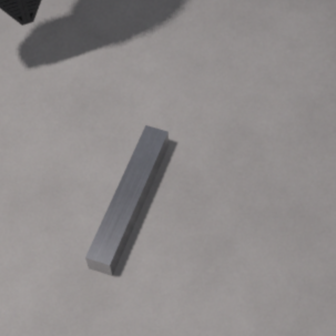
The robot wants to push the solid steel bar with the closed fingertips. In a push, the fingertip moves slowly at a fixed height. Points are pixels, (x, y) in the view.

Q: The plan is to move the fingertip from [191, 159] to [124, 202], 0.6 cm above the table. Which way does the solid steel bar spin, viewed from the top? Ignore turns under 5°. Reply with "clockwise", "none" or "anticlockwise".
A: anticlockwise
